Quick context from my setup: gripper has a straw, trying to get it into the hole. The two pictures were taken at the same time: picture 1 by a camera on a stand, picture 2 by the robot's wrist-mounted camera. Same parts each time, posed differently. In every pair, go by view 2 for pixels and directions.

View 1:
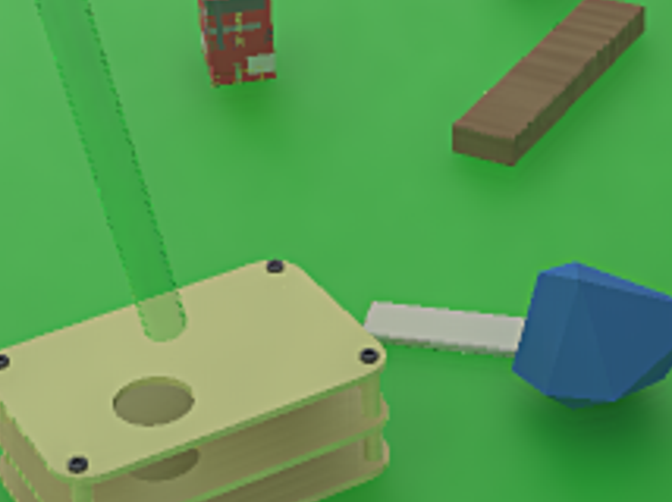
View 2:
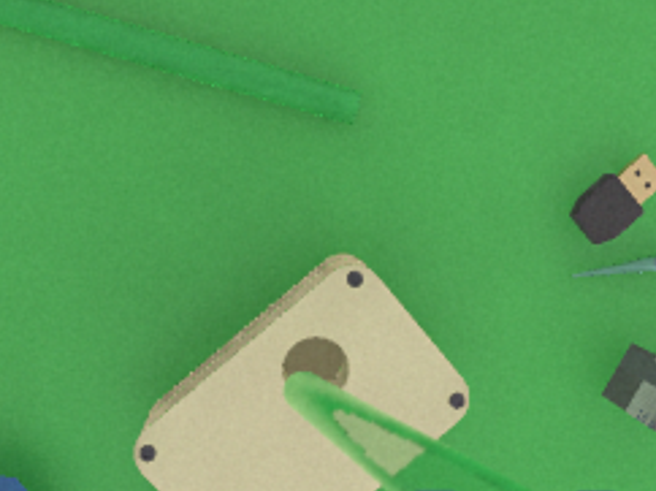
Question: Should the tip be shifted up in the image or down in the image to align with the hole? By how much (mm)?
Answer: 0 mm
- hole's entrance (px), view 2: (315, 370)
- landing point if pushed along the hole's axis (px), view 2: (299, 371)
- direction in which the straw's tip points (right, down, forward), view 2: [-0.24, -0.03, 0.97]

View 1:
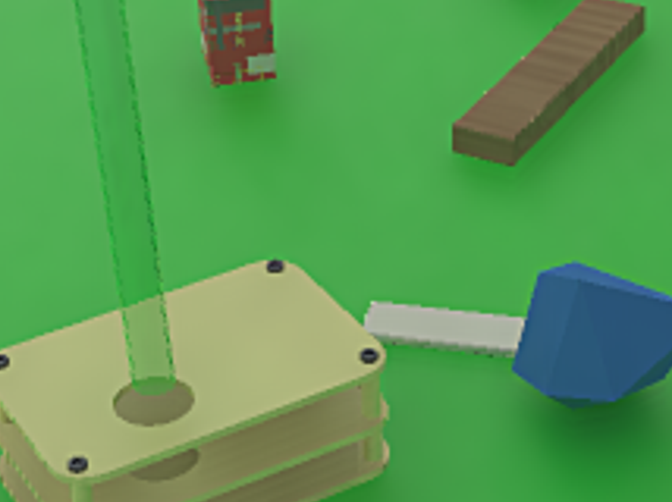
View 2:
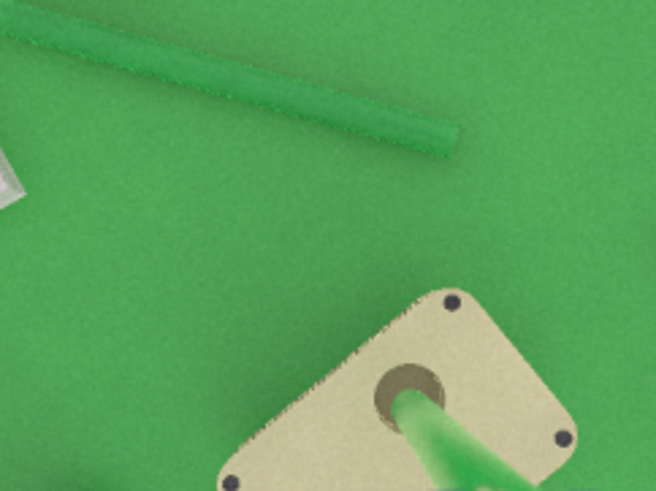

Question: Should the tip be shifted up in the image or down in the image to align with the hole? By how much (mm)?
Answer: up, 2 mm
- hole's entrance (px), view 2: (409, 399)
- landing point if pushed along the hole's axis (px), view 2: (410, 407)
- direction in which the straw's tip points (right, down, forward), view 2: [-0.03, 0.01, 1.00]

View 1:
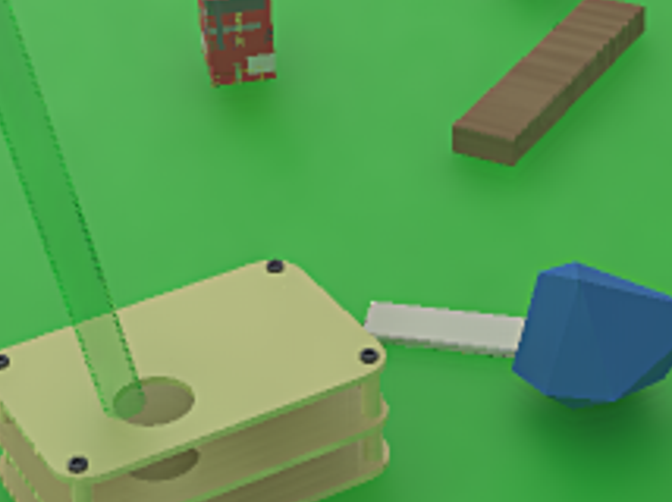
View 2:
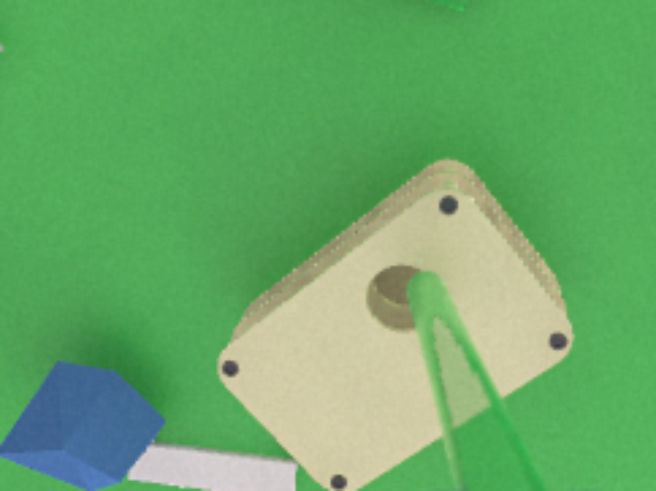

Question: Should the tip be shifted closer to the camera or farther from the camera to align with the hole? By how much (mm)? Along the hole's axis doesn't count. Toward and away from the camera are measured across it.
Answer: farther, 4 mm
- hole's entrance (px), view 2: (402, 299)
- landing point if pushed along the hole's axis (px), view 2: (426, 288)
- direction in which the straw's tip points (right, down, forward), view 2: [0.00, -0.23, 0.97]

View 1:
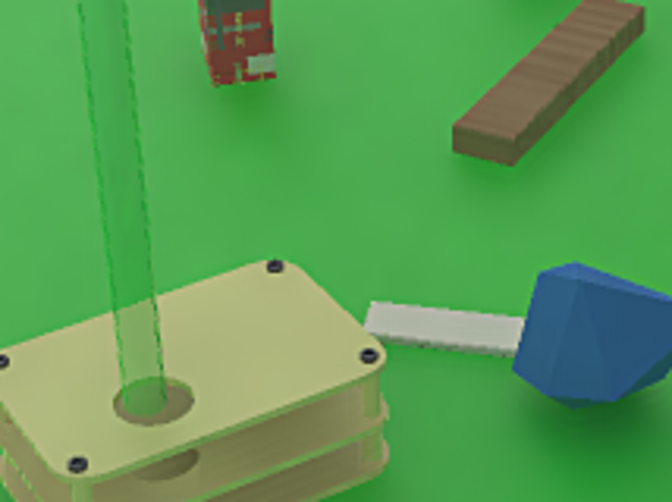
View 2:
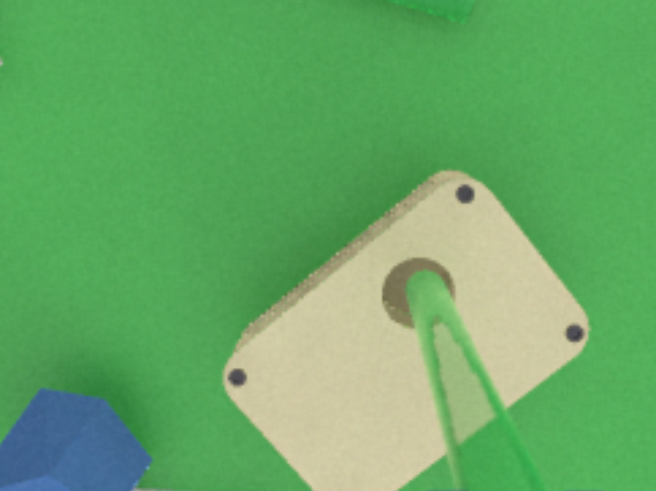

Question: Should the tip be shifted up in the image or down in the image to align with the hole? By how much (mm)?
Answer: down, 1 mm
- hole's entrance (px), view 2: (418, 294)
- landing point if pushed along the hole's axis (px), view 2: (425, 289)
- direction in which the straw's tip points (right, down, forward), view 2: [0.00, -0.23, 0.97]

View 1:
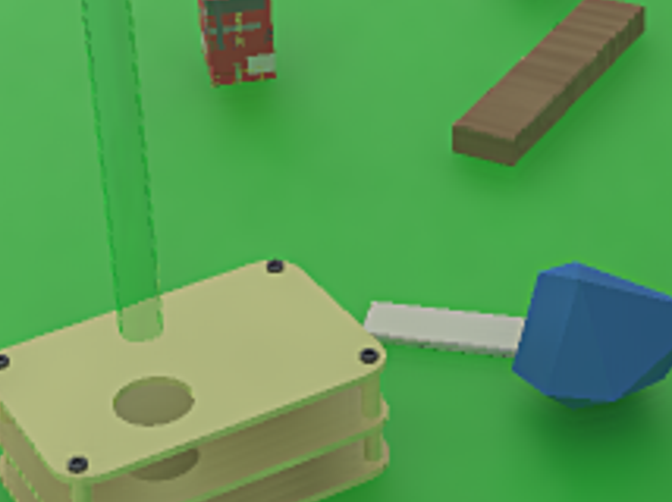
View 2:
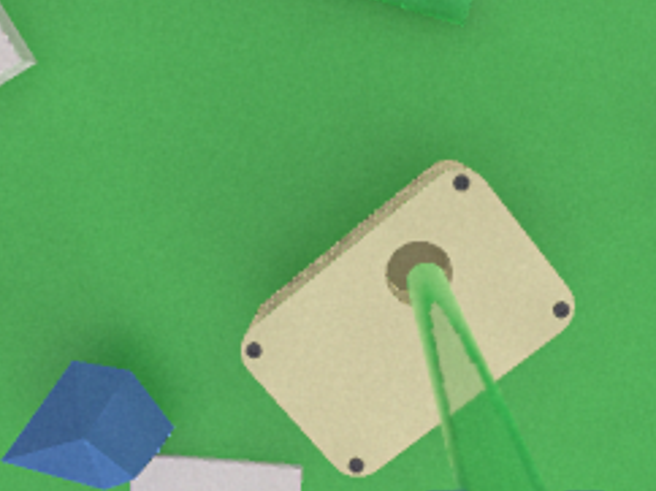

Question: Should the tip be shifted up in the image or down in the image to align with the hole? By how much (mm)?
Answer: down, 3 mm
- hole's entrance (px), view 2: (419, 274)
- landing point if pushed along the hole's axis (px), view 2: (420, 265)
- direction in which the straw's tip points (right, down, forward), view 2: [0.00, -0.25, 0.97]
